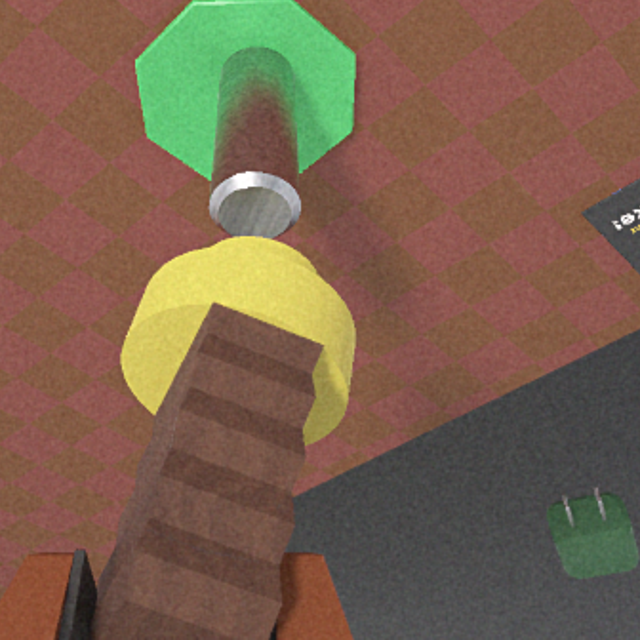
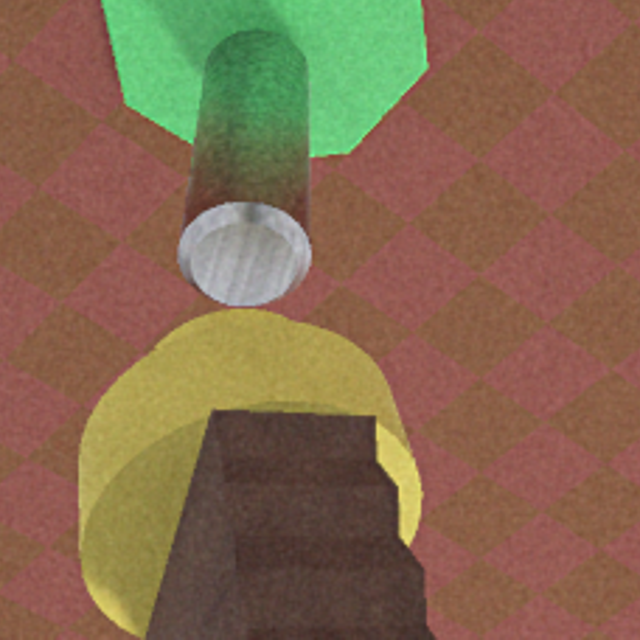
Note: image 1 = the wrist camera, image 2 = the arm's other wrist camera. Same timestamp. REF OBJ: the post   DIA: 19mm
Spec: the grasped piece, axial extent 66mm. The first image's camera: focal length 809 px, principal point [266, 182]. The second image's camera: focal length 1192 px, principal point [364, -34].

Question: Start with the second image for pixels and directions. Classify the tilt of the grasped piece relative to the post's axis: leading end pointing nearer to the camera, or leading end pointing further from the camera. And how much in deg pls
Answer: Further, 2°
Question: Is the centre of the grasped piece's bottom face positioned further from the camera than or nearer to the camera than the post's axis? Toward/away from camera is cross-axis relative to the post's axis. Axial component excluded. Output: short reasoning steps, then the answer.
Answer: The second image: leading end at [229, 380], post at [244, 265]
The first image: leading end at [259, 281], post at [254, 214]
Let g be the gap along the axis, d the offset away from the second image's camera, and s the offset to the right in the second image
s ≈ -0.8 mm
In the second image it looks 14.1 mm out along the axis: 0.64 g + 0.77 d = 14.1
In the first image it looks 12.4 mm out along the axis: 0.66 g - 0.74 d - 0.11 s = 12.4
Solving: g = 20.3 mm, d = 1.5 mm
So: Further
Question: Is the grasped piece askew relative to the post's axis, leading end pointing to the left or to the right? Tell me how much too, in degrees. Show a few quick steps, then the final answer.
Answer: Leading end at [229, 380]
30 mm back along its center line: [266, 587]
If it were straight, that would be at [213, 595]
The difference has a component of 51.7 px to the right
At about 9.63 px/mm, that's 51.7 / 9.63 = 5.4 mm
Its rear end leans asin(5.4 / 30) = 10° that way, so its leading end points to the left
So: Left, 10°
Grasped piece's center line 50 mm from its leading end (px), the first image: [190, 542]
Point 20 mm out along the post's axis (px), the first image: [253, 286]
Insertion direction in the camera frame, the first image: [0.00, -0.63, 0.77]
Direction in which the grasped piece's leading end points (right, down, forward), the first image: [0.18, -0.62, 0.76]
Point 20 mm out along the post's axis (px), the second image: [237, 369]
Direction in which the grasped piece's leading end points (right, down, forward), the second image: [-0.23, -0.41, 0.88]
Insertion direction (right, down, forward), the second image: [-0.05, -0.44, 0.90]
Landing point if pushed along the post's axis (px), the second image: [237, 273]
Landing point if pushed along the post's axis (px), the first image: [260, 209]
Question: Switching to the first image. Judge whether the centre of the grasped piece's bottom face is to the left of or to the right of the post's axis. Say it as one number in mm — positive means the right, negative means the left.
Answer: 1.1
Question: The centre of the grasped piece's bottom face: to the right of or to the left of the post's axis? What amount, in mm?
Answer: Right, 1.1 mm
